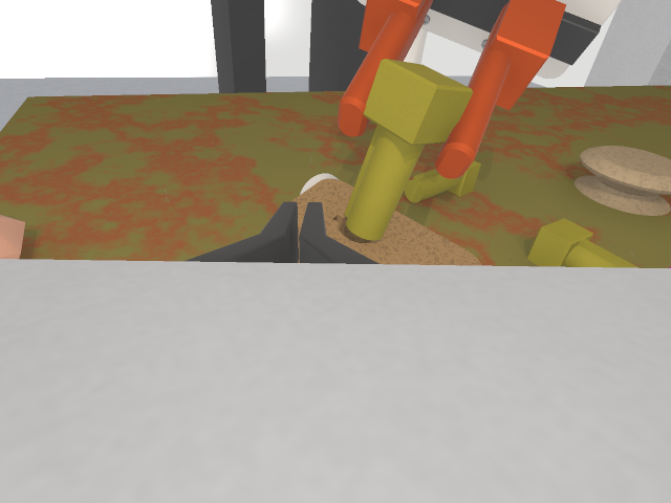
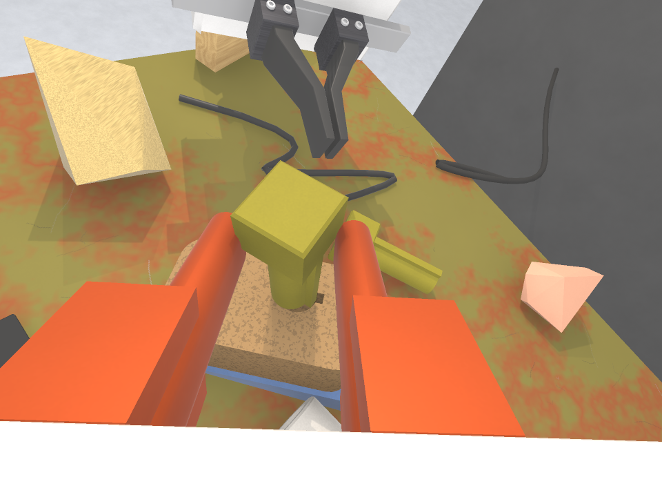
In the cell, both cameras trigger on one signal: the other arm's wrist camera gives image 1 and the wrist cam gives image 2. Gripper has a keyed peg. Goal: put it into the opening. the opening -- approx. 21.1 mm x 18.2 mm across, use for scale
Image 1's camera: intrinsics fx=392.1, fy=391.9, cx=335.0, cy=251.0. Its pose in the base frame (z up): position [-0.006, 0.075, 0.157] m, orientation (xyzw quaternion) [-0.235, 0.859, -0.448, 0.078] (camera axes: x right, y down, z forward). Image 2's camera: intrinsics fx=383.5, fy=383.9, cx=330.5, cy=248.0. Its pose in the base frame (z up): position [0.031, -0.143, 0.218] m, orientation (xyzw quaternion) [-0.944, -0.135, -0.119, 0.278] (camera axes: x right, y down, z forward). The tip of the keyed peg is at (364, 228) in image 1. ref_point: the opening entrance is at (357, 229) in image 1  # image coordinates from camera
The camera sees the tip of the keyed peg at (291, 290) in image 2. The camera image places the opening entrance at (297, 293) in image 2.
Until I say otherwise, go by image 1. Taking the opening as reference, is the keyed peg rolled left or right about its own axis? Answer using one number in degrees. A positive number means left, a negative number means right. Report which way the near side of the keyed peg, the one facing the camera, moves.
19.6
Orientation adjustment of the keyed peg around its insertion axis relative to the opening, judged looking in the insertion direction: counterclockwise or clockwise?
counterclockwise
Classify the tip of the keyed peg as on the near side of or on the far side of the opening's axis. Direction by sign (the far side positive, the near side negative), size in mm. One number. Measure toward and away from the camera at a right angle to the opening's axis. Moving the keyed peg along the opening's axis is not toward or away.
-0.4
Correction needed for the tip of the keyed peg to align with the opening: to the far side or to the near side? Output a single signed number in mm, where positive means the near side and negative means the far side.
-0.4
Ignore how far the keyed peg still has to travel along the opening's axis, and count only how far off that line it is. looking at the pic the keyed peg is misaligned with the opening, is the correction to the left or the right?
to the left
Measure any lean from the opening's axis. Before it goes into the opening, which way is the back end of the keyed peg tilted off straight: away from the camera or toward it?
The back end is tilted 5.8° away from the camera.
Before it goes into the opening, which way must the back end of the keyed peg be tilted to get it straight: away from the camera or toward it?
The back end must be tilted 5.8° toward the camera.
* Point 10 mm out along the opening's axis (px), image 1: (364, 212)
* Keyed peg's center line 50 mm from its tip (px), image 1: (409, 121)
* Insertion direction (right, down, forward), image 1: [-0.27, 0.71, 0.65]
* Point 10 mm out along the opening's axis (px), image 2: (297, 283)
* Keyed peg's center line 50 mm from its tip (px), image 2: (291, 234)
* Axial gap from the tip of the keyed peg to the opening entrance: 2.6 mm
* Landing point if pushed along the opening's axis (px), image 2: (291, 292)
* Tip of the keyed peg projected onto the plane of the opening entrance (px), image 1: (362, 232)
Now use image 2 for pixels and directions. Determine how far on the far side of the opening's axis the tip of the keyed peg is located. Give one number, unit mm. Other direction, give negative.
0.4
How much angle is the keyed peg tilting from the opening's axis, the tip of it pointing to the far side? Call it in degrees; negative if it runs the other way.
5.8
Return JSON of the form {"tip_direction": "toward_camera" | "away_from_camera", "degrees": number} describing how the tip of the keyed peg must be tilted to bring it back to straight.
{"tip_direction": "toward_camera", "degrees": 5.8}
